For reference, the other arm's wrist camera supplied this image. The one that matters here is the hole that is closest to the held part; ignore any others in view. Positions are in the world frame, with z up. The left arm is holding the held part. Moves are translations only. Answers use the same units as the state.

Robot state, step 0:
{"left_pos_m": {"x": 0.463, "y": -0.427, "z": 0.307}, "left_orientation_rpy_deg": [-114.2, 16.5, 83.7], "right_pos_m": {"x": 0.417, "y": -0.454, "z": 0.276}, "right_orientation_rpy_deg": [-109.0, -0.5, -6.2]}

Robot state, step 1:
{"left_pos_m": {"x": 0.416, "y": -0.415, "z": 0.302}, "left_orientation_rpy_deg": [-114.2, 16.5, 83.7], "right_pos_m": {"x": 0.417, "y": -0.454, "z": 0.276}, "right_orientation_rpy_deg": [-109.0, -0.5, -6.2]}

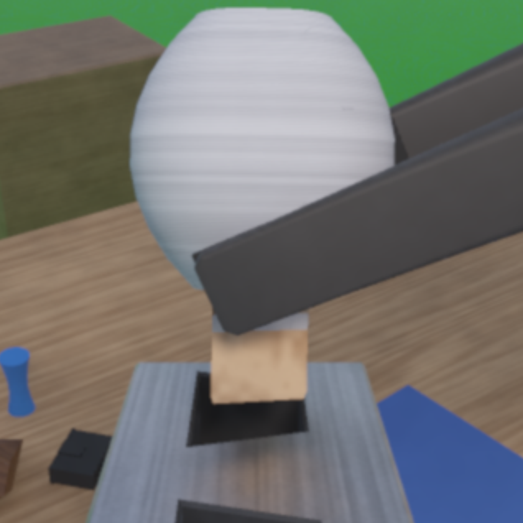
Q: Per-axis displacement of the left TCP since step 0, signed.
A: {"x": -0.047, "y": 0.012, "z": -0.005}
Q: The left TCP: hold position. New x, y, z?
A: {"x": 0.416, "y": -0.415, "z": 0.302}
